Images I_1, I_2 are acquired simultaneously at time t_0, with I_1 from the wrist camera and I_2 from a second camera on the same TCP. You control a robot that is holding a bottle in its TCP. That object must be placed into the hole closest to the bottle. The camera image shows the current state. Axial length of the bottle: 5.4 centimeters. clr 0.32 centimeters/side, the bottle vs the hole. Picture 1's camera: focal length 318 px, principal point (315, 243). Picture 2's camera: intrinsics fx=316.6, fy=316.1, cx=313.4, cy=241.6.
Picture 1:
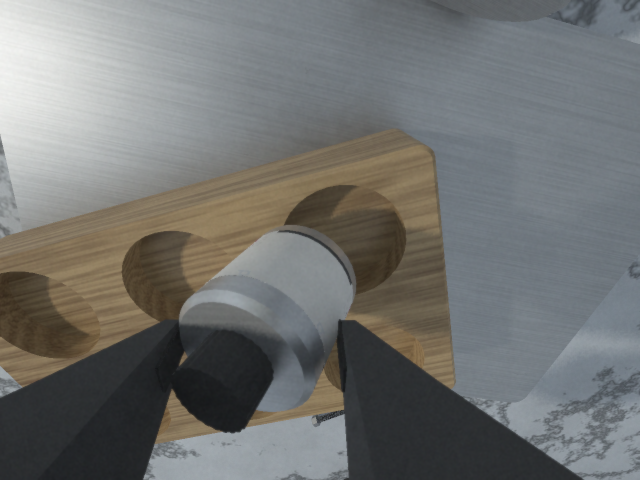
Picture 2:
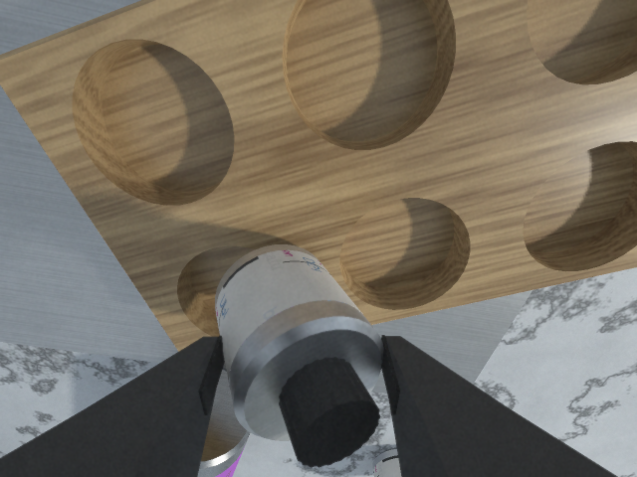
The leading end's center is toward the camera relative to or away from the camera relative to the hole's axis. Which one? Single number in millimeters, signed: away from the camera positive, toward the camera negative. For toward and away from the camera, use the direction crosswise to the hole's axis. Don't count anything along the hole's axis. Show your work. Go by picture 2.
Picture 2: leading end at (272, 292), hole at (238, 299)
Picture 1: leading end at (303, 273), hole at (343, 245)
Let g be the gap along the axis, d the offset away from picture 2's camera, and s the offset to the right in picture 2
s ≈ 11.4 mm
In picture 2 it looks -5.4 mm out along the axis: 0.64 g + 0.77 d - 0.05 s = -5.4
In picture 1 it looks 7.2 mm out along the axis: 0.48 g - 0.76 d - 0.43 s = 7.2
Solving: g = 6.6 mm, d = -11.8 mm
Final answer: -11.8
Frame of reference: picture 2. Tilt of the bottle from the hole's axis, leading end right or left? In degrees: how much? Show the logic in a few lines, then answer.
Leading end at (272, 292)
50 mm back along its center line: (331, 417)
If it were straight, that would be at (245, 435)
The difference has a component of 79.4 px right
At about 4.56 px/mm, that's 79.4 / 4.56 = 17.4 mm
Its back end leans asin(17.4 / 50) = 20° that way, so its leading end points left
Final answer: 20° left
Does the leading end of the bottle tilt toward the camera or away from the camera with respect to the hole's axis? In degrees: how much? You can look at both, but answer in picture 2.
7° away
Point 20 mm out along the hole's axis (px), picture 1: (348, 276)
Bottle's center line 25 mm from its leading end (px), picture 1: (270, 317)
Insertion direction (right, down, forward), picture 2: [0.00, -0.46, 0.89]
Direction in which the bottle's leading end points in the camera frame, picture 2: [-0.37, -0.42, 0.83]
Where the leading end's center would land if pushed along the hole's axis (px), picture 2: (274, 281)
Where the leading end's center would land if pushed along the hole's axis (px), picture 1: (304, 263)
